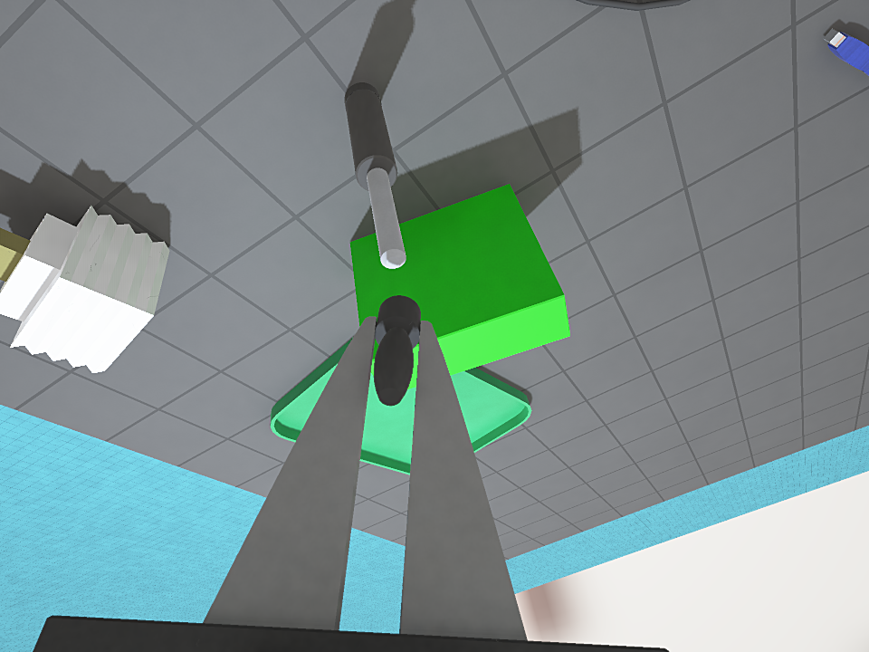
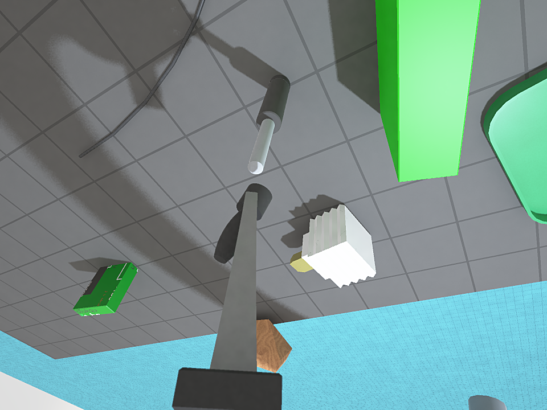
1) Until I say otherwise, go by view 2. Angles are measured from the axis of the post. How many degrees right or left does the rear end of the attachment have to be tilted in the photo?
13° right.
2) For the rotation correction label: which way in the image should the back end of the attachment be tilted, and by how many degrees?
Right, 13°
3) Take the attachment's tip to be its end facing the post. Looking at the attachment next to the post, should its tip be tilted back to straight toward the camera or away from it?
Its tip should be tilted back away from the camera.
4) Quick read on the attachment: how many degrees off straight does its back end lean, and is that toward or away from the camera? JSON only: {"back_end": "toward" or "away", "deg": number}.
{"back_end": "away", "deg": 14}
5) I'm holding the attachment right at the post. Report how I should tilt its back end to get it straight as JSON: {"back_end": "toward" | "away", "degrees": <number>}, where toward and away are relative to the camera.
{"back_end": "toward", "degrees": 14}
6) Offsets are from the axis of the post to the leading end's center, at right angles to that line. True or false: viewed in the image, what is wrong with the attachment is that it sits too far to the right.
True
